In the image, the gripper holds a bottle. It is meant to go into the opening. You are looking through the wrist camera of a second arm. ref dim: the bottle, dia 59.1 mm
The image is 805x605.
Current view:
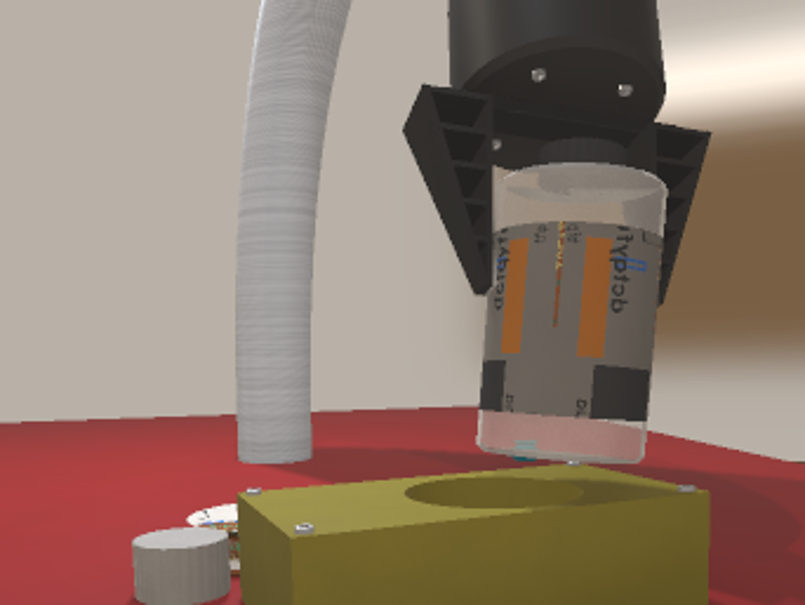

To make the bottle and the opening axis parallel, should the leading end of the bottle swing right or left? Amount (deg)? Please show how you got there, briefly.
Leading end at (558, 455)
50 mm back along its center line: (569, 316)
If it were straight, that would be at (558, 315)
The difference has a component of 11.9 px right
At about 2.87 px/mm, that's 11.9 / 2.87 = 4.1 mm
Its tail end leans asin(4.1 / 50) = 5° that way, so its leading end points left
Answer: right, 5 degrees
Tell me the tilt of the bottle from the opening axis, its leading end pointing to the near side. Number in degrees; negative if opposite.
4
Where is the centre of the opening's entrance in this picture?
(492, 491)
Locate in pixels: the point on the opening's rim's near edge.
(489, 508)
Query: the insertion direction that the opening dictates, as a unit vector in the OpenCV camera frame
[0.02, 0.99, 0.11]
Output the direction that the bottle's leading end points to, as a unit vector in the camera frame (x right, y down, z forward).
[-0.07, 1.00, 0.05]
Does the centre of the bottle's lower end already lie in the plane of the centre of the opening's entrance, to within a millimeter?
no
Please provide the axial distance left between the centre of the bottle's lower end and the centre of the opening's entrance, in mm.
12.4 mm
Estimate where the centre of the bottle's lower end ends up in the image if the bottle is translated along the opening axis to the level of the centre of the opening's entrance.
(558, 489)
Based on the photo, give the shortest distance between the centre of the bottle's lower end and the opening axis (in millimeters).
23.8 mm
